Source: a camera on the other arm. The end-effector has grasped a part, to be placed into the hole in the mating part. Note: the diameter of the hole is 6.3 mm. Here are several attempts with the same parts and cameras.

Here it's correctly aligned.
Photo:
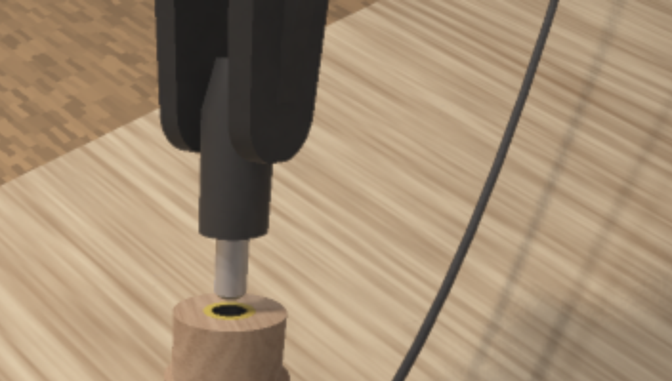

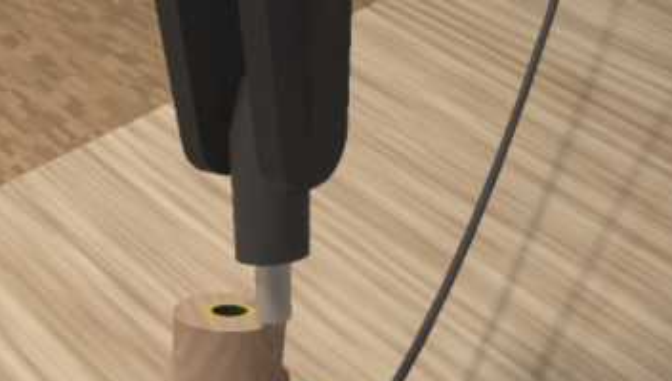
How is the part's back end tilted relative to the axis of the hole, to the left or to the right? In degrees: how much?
Left, 6 degrees
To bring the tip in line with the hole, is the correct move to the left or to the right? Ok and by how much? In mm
Left, 7.5 mm
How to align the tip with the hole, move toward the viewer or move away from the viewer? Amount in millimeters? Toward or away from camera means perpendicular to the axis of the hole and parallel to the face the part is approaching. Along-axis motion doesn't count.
Away, 7.4 mm
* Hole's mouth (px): (229, 310)
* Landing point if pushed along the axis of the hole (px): (273, 327)

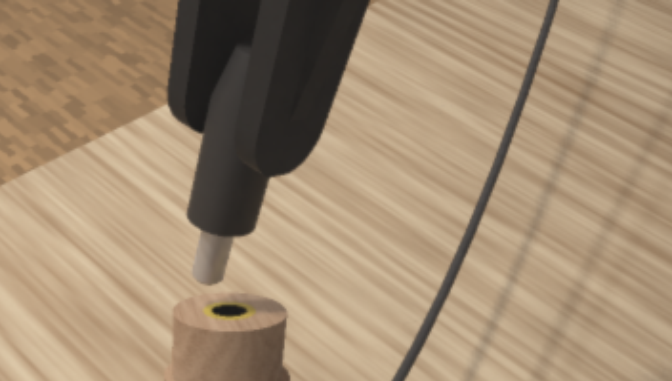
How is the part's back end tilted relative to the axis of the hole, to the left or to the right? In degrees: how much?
Right, 11 degrees
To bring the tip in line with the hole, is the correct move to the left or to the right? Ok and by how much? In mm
Right, 4.1 mm
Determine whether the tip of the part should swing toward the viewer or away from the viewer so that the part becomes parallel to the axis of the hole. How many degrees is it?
Toward, 13 degrees
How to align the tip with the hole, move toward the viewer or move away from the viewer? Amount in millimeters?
Toward, 1.0 mm
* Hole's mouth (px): (229, 310)
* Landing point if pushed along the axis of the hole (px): (205, 308)

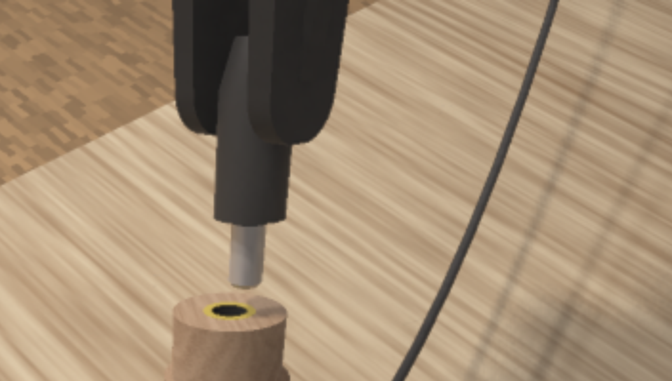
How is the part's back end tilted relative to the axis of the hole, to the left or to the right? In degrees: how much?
0 degrees
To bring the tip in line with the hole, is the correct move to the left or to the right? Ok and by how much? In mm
Left, 2.4 mm
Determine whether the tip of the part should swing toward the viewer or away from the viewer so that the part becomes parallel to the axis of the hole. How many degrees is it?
Away, 2 degrees
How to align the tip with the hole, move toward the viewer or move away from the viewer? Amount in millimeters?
Away, 2.7 mm
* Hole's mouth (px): (229, 310)
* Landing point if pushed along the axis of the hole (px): (243, 316)

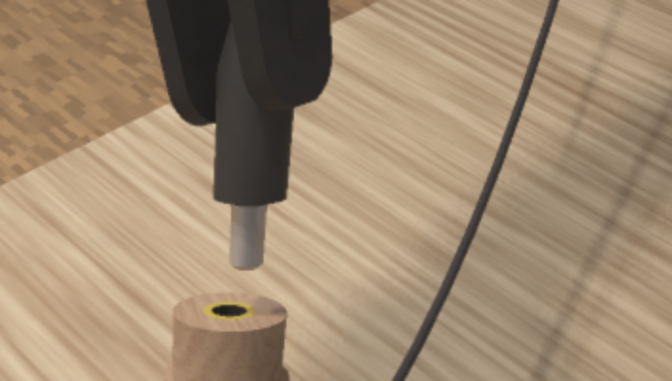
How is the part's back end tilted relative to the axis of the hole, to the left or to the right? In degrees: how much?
0 degrees
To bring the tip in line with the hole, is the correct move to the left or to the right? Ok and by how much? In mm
Left, 2.3 mm
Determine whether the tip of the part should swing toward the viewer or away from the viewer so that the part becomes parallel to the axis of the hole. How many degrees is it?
0 degrees
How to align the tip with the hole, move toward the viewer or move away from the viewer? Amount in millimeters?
Away, 3.0 mm
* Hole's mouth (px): (229, 310)
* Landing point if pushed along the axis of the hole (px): (242, 317)

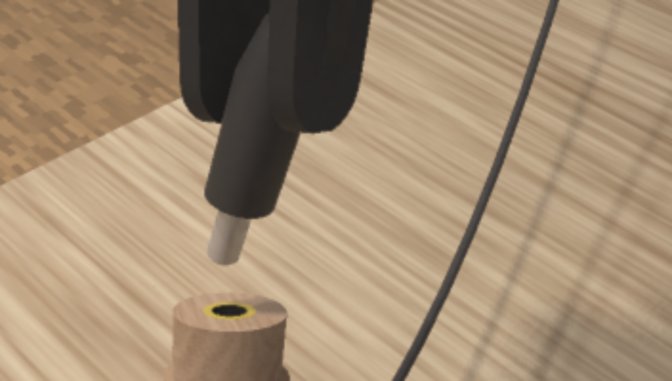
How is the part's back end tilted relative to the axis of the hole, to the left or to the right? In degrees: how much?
Right, 13 degrees
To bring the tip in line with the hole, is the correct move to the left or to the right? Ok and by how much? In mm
Right, 1.7 mm
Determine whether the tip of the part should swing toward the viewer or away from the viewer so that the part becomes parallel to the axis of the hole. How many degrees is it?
Toward, 16 degrees
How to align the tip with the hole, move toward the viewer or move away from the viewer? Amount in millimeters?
Away, 0.4 mm
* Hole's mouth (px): (229, 310)
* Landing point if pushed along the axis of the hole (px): (219, 311)

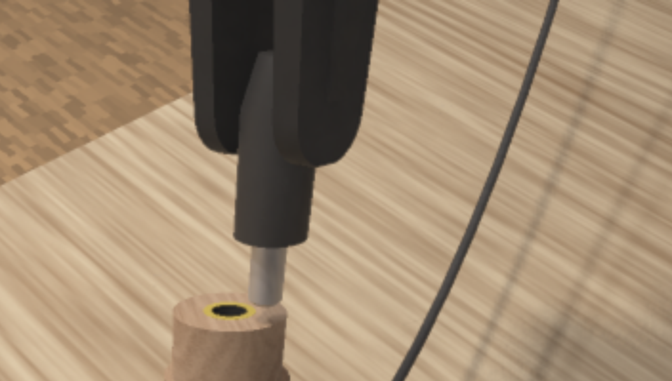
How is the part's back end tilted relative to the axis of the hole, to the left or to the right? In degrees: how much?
Right, 1 degree
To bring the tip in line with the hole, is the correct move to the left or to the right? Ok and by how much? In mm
Left, 5.7 mm
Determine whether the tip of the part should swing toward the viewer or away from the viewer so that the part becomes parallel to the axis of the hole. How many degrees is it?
Toward, 4 degrees
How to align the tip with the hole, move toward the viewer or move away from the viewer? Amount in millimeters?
Away, 5.2 mm
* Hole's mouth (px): (229, 310)
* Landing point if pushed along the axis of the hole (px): (263, 322)

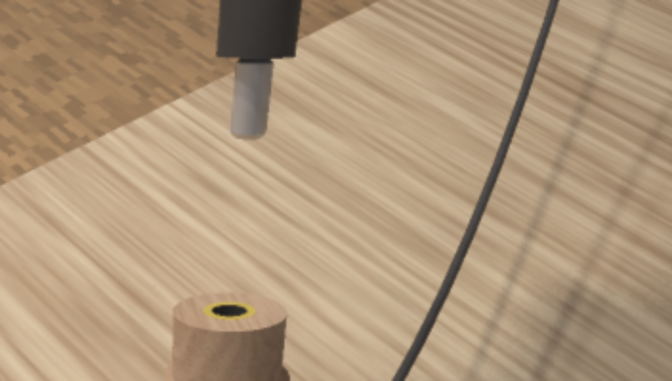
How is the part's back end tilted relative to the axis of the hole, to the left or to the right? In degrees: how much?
Right, 3 degrees
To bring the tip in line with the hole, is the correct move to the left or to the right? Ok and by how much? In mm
Left, 1.5 mm
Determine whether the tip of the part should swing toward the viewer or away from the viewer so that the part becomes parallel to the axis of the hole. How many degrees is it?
Toward, 1 degree
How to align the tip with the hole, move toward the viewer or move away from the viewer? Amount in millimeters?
Away, 0.9 mm
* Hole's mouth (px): (229, 310)
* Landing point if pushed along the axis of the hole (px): (237, 312)
